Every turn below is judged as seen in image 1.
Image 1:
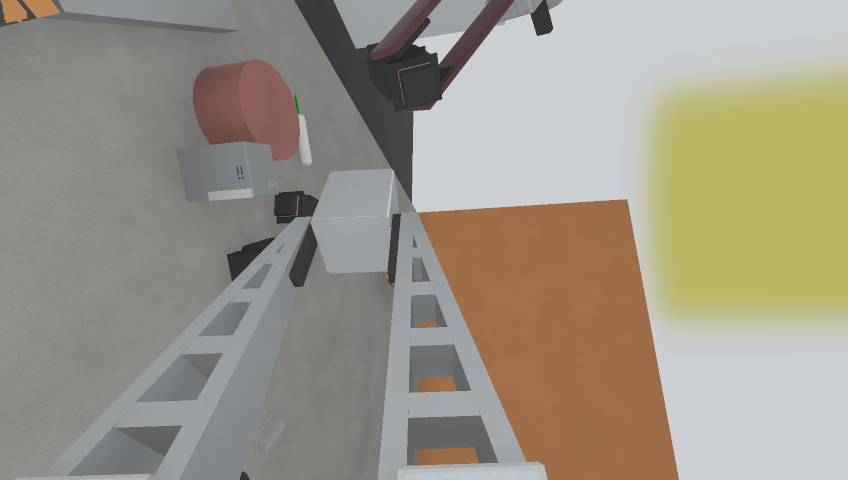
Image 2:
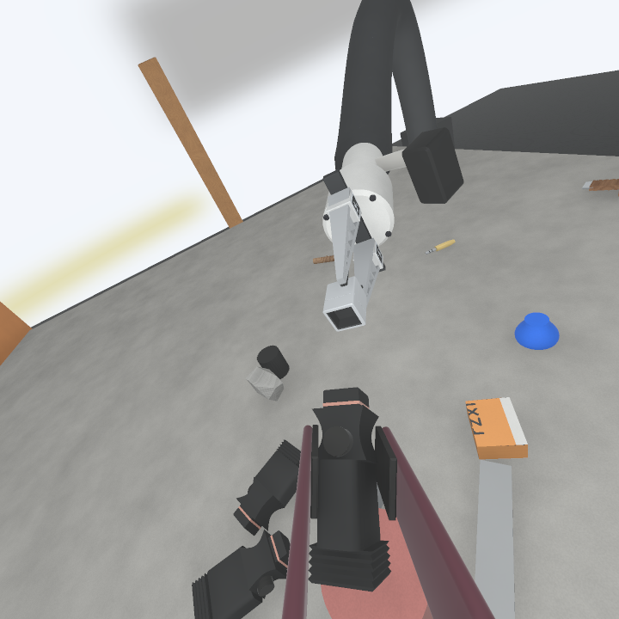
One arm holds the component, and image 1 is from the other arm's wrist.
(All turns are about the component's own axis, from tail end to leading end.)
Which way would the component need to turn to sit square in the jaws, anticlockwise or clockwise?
Anticlockwise

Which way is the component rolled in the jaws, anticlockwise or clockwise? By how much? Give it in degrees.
23.4° clockwise
